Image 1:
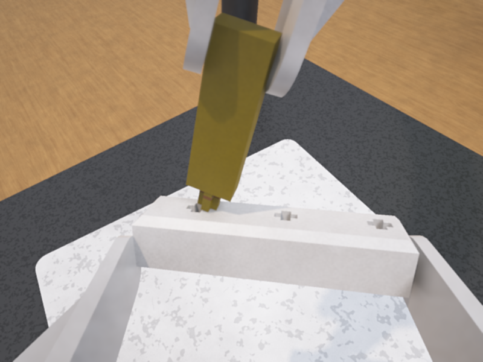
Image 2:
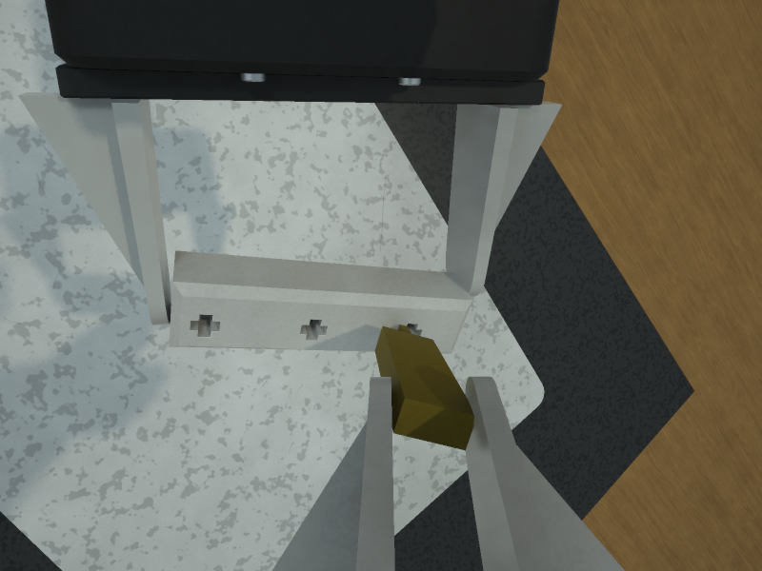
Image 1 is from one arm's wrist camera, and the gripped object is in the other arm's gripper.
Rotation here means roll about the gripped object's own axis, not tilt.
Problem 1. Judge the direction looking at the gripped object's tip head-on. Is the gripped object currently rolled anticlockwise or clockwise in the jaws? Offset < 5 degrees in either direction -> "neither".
anticlockwise
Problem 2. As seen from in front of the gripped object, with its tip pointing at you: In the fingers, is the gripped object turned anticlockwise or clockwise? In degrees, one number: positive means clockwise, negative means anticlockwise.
-17.0
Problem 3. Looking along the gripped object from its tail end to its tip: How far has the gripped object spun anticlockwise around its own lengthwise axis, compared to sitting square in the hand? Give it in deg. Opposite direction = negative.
-17.0
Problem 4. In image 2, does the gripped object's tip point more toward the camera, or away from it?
away
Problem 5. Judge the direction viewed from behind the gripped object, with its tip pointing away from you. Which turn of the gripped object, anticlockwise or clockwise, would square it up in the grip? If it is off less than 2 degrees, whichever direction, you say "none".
anticlockwise
